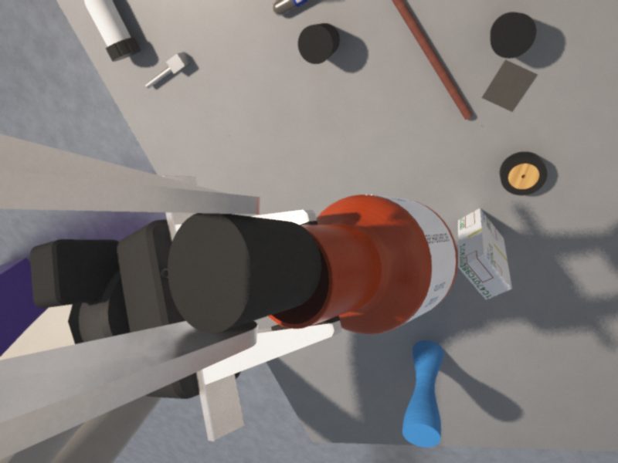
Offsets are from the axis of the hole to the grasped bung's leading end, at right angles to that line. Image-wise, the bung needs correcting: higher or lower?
Lower
